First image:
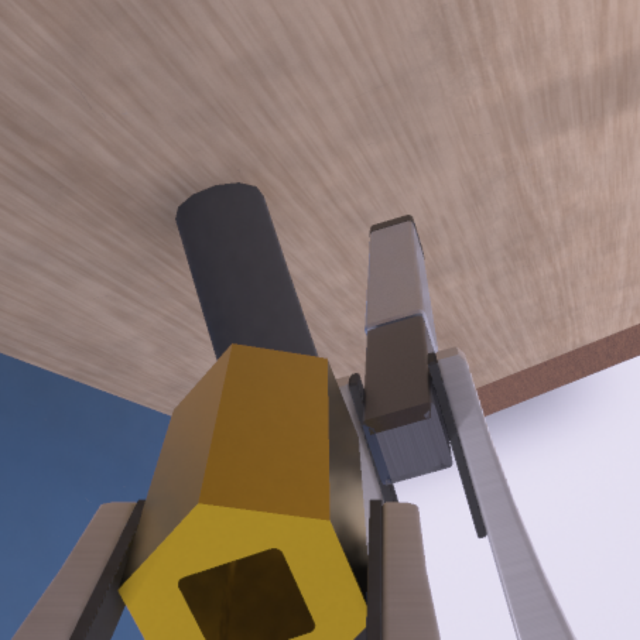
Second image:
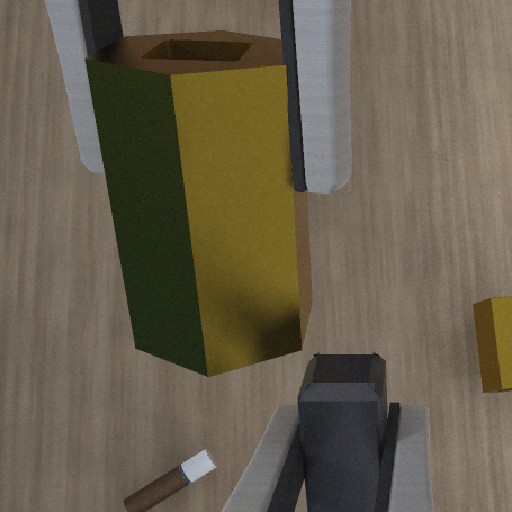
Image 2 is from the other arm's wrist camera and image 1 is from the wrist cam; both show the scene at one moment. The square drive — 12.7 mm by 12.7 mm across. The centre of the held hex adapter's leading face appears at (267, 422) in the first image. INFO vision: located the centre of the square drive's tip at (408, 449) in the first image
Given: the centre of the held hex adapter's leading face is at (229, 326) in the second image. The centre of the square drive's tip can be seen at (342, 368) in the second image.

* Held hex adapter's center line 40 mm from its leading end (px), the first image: (251, 574)
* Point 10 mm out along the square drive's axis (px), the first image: (409, 477)
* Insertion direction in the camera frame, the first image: [-0.02, -0.29, 0.96]
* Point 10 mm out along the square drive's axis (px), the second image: (339, 310)
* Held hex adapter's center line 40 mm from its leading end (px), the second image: (204, 91)
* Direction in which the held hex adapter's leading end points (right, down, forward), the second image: [-0.04, 0.89, 0.46]
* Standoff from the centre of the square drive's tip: 1.4 mm
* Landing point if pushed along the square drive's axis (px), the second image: (230, 333)
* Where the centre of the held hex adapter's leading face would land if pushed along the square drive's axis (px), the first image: (268, 419)
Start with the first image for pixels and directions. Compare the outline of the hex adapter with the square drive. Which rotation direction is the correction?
Clockwise
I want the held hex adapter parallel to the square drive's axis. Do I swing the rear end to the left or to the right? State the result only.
Left
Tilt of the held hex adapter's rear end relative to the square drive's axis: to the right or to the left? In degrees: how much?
Right, 4°
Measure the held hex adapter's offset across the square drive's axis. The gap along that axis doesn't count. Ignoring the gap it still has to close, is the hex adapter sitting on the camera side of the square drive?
Yes
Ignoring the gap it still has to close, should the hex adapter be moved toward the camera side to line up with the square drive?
No
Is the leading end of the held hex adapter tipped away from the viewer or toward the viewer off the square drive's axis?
Toward
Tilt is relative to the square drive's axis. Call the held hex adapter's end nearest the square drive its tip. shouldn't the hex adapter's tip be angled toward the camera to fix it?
no
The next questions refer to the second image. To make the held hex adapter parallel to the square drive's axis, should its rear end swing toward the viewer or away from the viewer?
Away
